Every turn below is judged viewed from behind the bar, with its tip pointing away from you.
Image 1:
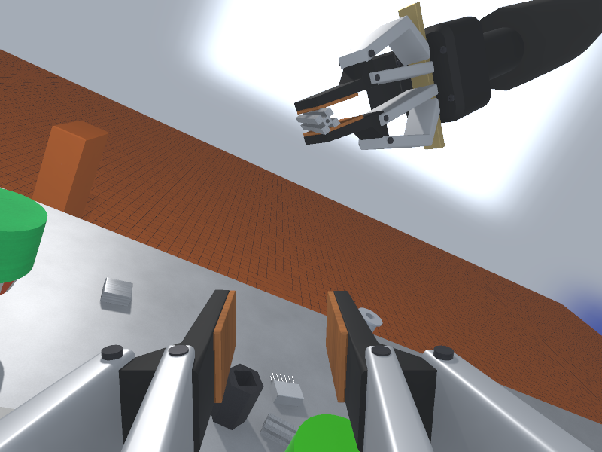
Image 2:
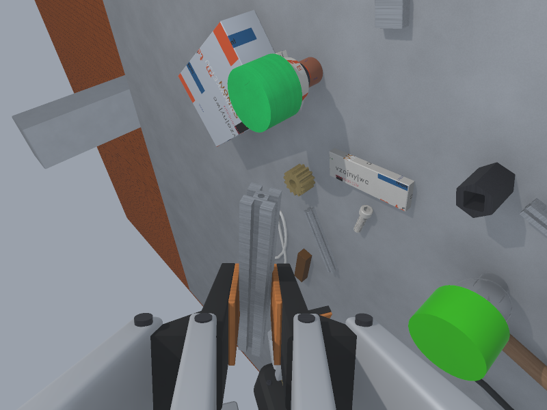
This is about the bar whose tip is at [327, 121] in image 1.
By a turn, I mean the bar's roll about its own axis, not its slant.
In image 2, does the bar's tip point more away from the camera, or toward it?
away
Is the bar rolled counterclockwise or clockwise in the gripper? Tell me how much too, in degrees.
clockwise, 19 degrees
